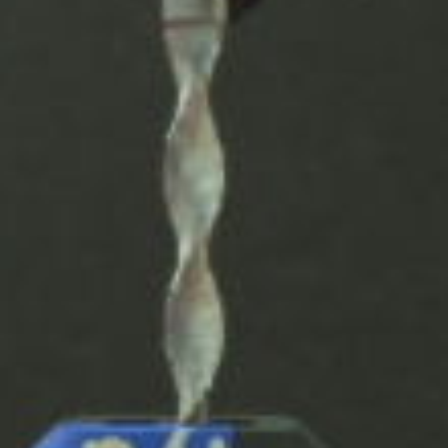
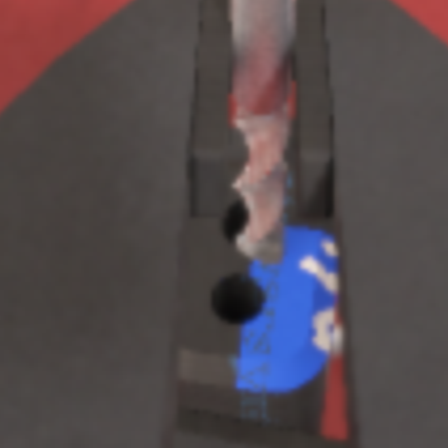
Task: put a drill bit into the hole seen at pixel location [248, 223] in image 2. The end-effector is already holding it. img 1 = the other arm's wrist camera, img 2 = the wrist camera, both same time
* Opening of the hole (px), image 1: (228, 422)
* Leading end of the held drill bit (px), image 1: (193, 422)
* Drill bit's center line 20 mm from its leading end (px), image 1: (193, 163)
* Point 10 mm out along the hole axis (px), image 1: (228, 295)
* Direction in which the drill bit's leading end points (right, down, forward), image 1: [0.00, 0.99, 0.15]
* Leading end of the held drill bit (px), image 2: (260, 251)
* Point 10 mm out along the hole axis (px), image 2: (248, 175)
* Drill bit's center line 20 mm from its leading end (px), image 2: (261, 151)
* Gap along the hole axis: 0 mm
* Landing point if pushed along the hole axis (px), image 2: (260, 252)
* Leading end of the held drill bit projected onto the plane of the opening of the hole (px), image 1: (193, 424)
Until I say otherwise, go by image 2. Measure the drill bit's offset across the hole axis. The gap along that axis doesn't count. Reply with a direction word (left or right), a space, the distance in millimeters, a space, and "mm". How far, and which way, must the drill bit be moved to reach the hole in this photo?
left 1 mm
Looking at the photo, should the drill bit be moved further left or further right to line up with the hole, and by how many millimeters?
Further left, 1 mm
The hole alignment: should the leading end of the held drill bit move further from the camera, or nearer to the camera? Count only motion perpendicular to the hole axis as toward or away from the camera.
Further
